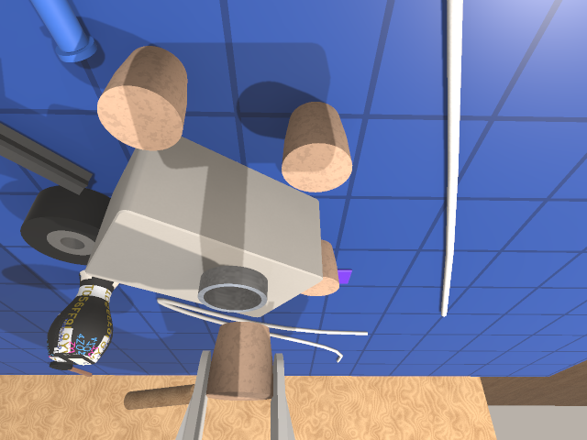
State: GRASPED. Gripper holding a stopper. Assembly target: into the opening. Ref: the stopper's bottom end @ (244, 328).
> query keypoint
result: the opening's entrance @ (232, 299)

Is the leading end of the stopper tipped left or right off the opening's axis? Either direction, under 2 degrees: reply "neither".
neither

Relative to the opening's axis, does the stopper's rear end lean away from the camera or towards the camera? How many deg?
away, 4 degrees

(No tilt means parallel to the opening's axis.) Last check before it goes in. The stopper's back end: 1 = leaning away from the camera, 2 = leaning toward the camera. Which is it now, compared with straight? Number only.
1
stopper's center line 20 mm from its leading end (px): (240, 386)
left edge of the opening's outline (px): (203, 297)
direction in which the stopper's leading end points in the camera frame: [0.00, -0.85, 0.53]
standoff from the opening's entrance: 12.0 mm
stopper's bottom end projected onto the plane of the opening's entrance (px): (246, 299)
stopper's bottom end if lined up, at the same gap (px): (229, 329)
